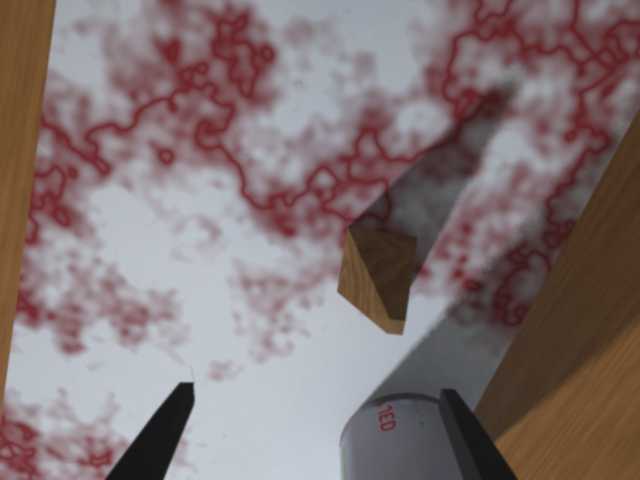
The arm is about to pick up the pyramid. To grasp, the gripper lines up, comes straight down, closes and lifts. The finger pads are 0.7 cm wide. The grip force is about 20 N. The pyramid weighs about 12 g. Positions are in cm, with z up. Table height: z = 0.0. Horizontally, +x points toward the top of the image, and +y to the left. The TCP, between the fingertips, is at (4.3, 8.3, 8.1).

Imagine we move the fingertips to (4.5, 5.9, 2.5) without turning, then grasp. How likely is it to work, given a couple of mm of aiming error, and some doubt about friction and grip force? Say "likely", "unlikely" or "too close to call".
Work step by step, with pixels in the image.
Open fingertips: (295, 294) and (463, 299)
Their height above the table: 2.5 cm
Way in: clear.
The fingers overlap it by 3.0 cm from their tips.
Width at the pads: 1.9 cm
Once gripped, the pads press on it about 15° from head-on.
Weight: about 12 g
Center of mass: (381, 279), 0.4 cm horizontally from the middle of where it's gripped
The pads can hold that.
Answer: likely

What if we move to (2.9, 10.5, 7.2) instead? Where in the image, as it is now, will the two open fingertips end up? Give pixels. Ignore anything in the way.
(129, 412) and (350, 418)

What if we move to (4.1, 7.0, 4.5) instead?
(262, 329) and (450, 334)

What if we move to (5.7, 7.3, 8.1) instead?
(229, 343) and (484, 350)

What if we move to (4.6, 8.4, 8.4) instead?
(186, 388) and (440, 395)

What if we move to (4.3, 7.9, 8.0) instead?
(208, 387) and (452, 393)

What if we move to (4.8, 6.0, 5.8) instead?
(287, 332) and (496, 337)

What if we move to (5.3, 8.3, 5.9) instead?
(211, 318) and (424, 324)
